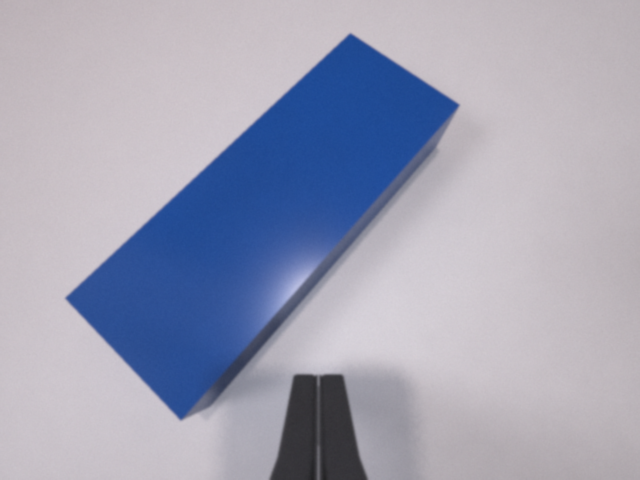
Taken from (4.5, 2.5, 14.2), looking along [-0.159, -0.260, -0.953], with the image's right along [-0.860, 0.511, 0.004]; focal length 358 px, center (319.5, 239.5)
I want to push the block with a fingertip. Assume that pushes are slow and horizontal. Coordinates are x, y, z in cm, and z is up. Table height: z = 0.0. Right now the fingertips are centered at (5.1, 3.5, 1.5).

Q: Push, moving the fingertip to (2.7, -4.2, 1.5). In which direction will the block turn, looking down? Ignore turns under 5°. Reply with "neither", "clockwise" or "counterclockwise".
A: clockwise

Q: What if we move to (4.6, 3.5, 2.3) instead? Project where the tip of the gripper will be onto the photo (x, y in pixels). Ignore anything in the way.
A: (330, 387)

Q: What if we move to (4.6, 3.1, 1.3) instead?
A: (325, 372)

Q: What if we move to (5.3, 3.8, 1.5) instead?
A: (317, 404)
